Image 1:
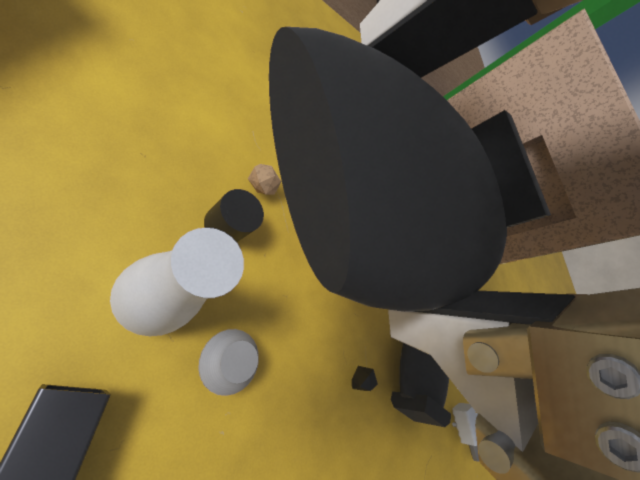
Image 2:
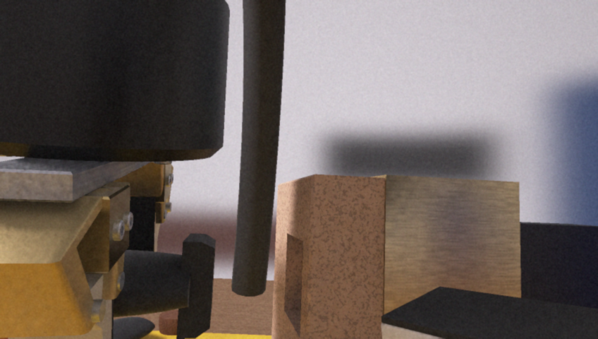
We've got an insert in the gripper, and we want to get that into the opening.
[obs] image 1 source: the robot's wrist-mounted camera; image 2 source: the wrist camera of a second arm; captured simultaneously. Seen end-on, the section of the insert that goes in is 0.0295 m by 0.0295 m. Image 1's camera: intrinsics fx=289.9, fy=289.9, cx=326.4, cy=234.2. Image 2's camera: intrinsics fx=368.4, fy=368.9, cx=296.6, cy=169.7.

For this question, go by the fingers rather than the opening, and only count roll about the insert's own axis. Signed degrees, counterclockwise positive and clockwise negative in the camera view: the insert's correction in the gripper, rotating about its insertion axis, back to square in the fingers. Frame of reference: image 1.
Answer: -11°
